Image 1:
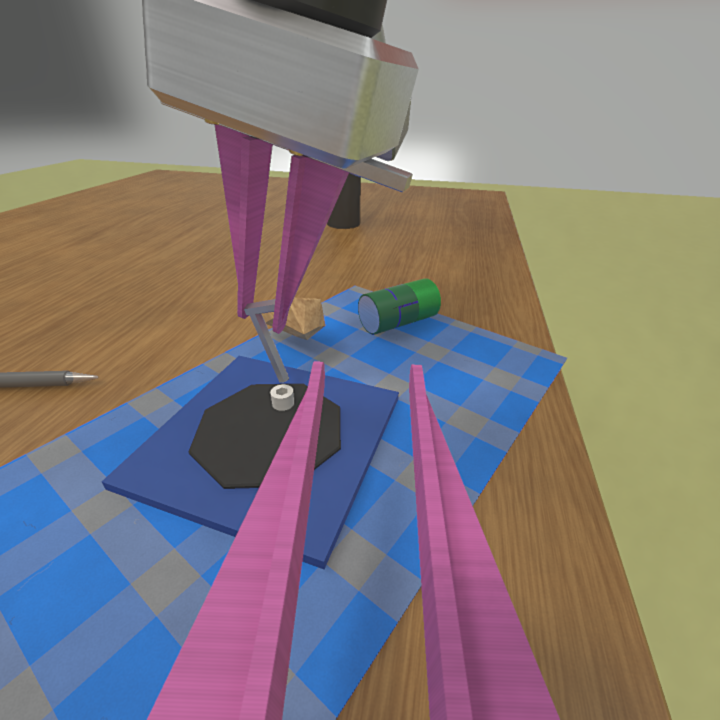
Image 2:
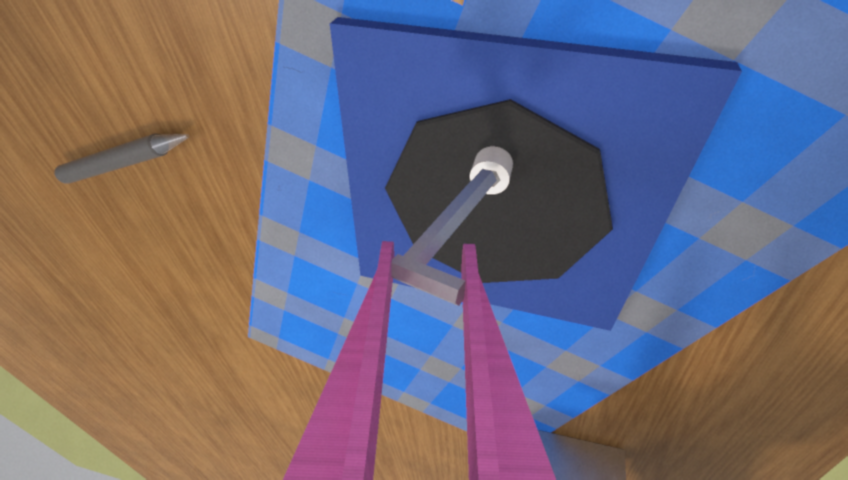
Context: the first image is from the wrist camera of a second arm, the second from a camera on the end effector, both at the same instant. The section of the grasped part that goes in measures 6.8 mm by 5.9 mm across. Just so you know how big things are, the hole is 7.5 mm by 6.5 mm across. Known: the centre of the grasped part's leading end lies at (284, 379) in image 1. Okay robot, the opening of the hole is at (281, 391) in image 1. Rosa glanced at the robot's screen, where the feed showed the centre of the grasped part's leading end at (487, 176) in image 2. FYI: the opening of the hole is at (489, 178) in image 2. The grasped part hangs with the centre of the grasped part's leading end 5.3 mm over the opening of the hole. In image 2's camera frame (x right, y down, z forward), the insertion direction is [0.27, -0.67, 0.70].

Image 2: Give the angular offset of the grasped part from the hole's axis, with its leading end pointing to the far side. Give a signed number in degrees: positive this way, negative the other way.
-3.3
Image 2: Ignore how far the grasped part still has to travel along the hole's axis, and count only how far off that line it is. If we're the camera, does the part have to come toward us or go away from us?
away from us
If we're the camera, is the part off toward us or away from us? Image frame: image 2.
toward us
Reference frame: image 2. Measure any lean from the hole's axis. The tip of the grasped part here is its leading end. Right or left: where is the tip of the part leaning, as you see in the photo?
right
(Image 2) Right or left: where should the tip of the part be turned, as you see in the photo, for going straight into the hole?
left
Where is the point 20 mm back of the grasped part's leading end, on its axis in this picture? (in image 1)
(271, 350)
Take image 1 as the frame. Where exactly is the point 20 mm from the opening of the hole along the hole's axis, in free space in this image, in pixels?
(278, 363)
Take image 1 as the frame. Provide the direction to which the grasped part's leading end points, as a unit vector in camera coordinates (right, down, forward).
[0.26, 0.83, 0.48]
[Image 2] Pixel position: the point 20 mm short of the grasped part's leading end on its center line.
(456, 212)
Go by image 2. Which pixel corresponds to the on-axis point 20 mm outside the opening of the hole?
(478, 217)
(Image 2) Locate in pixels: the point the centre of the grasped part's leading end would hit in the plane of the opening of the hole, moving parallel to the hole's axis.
(490, 167)
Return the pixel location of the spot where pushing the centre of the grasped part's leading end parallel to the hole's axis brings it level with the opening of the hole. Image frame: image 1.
(285, 387)
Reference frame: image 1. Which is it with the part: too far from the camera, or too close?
Too far from the camera, 4 mm.
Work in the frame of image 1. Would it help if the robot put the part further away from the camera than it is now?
No
